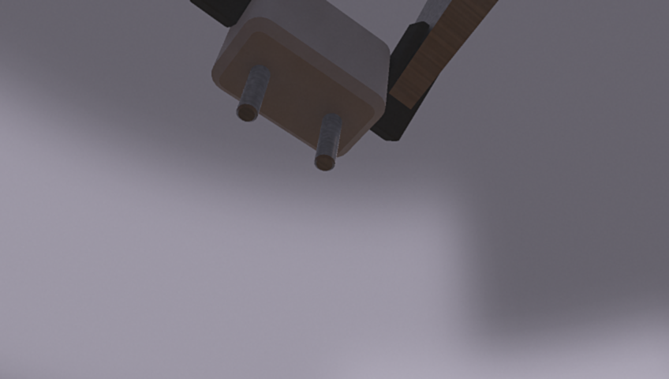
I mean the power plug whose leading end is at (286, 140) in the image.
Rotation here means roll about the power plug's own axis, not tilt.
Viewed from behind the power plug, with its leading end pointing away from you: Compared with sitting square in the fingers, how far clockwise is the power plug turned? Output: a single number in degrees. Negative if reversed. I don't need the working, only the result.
+1.8
